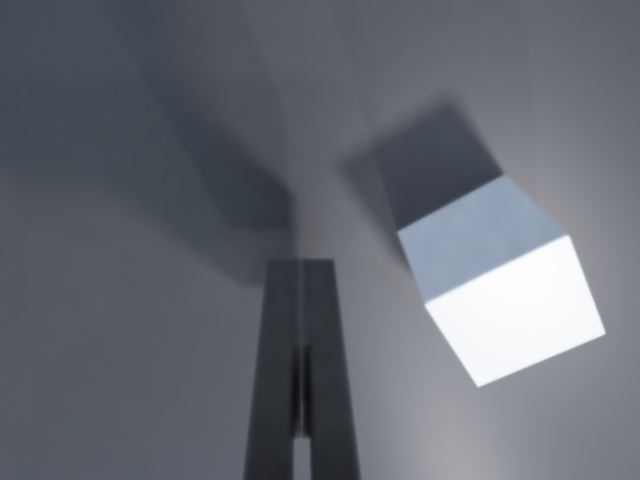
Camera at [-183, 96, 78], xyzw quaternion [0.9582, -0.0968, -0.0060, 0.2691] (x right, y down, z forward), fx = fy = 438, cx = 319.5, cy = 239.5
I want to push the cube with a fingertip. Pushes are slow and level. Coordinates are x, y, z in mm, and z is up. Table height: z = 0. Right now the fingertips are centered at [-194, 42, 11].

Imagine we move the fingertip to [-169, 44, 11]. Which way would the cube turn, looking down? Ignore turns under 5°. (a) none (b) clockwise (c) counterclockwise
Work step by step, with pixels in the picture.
The push goes from [301, 304] to [432, 270].
In the picture, it goes mostly right.
The center of mass is at [491, 278].
The push's line passes above the center of mass.
Pushing right, above the center of mass, turns it clockwise.
Answer: b
